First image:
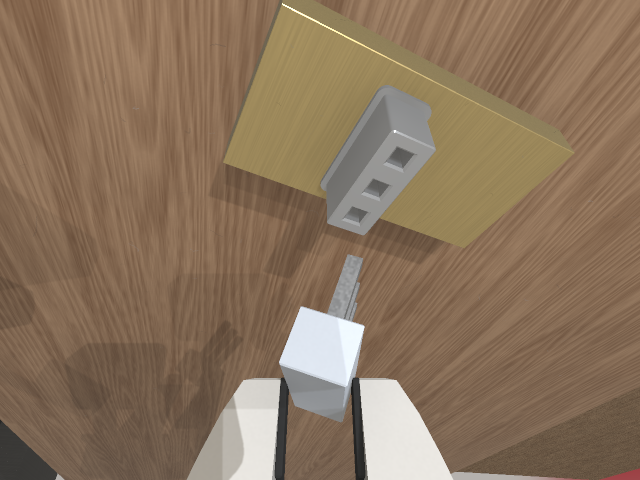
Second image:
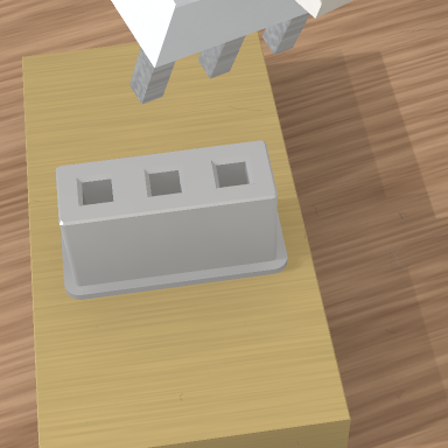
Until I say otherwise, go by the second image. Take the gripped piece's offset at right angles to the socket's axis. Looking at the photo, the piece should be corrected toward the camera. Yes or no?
No
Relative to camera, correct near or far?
Far
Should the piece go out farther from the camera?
Yes
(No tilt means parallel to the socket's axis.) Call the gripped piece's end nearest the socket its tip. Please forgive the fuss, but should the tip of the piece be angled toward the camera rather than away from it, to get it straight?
Yes
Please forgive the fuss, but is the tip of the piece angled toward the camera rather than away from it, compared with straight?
No
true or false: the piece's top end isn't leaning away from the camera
true
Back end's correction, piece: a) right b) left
b
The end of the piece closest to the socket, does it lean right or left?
It leans left.
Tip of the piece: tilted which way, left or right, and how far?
16° to the left
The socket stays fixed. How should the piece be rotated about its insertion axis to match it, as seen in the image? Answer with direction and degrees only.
clockwise 26 degrees
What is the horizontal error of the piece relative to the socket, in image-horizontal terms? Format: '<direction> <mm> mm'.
right 9.5 mm
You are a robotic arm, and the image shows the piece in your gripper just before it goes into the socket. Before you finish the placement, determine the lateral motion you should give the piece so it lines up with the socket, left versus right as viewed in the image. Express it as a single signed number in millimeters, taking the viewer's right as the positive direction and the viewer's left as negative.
-9.5 mm
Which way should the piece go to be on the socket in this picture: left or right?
left
